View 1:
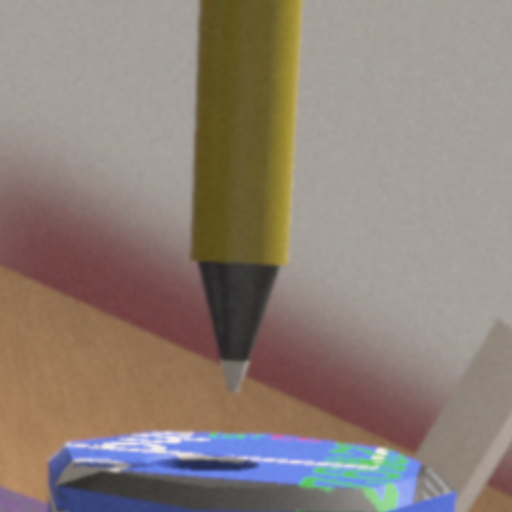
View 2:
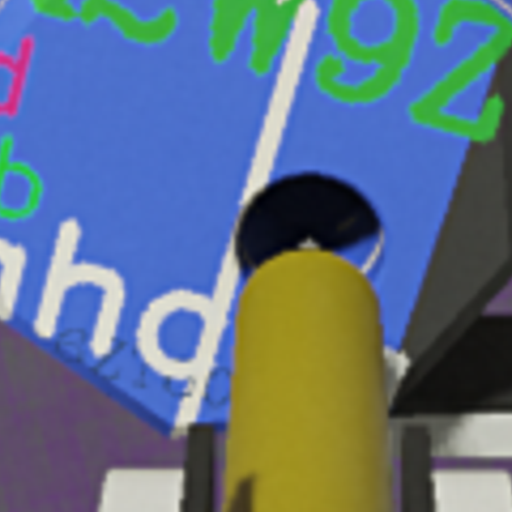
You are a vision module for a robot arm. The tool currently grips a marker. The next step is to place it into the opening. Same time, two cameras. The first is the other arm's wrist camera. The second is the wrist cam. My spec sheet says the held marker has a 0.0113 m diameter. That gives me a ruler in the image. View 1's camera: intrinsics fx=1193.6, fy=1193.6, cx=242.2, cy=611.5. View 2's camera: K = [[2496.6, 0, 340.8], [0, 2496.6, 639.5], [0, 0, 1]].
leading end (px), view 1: [232, 392]
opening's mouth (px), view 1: [201, 462]
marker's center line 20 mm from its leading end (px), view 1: [241, 214]
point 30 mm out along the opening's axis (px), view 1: [212, 198]
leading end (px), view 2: [309, 248]
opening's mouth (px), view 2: [309, 248]
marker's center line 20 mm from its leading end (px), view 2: [308, 346]
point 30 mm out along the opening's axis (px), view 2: [309, 396]
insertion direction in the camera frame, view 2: [-0.01, -0.51, 0.86]
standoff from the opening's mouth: 8.5 mm
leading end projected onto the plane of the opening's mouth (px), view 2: [309, 211]
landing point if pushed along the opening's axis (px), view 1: [229, 463]
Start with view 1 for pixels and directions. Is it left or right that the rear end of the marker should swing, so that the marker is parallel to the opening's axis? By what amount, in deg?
0°
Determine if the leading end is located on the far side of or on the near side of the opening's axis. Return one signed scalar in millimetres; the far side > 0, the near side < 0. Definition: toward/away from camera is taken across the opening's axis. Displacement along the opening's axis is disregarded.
0.3
